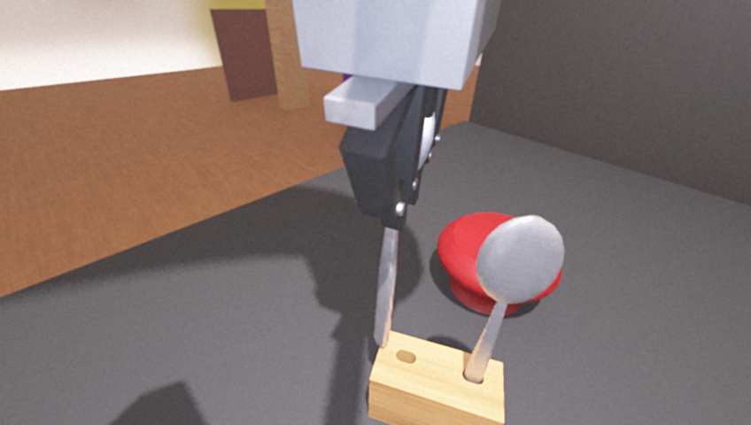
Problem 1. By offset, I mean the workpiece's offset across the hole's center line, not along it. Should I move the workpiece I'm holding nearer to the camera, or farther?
I should move it nearer.
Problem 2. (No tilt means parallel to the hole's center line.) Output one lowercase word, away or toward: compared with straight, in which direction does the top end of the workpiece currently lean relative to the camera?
away
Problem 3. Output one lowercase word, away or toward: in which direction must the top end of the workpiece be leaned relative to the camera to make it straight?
toward
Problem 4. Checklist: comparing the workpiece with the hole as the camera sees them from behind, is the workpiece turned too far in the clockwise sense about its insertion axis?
Yes
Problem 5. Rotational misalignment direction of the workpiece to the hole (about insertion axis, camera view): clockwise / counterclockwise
clockwise
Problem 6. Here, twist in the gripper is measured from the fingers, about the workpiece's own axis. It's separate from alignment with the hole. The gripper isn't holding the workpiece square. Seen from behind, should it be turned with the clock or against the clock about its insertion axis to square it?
It should be turned against the clock.
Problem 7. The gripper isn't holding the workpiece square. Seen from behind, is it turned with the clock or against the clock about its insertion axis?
It's turned with the clock.
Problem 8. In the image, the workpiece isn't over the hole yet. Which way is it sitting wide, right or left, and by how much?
Left, 14 mm
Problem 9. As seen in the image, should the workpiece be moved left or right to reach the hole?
Right
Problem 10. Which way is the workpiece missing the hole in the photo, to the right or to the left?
It's missing it to the left.
